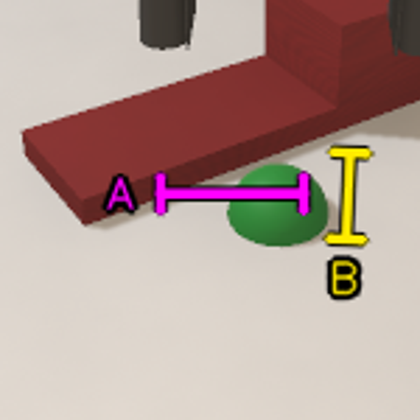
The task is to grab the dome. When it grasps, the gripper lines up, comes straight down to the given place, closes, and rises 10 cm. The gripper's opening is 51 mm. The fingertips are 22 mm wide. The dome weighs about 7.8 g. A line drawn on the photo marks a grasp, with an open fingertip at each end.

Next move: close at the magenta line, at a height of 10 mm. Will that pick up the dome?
No
